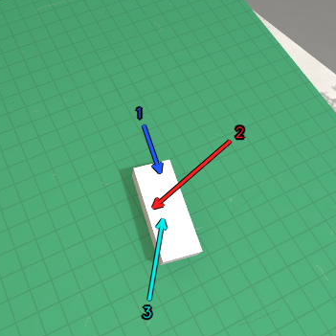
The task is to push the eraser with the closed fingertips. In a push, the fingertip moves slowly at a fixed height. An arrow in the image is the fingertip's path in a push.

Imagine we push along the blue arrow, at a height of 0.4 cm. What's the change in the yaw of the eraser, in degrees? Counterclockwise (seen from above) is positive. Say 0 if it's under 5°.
0
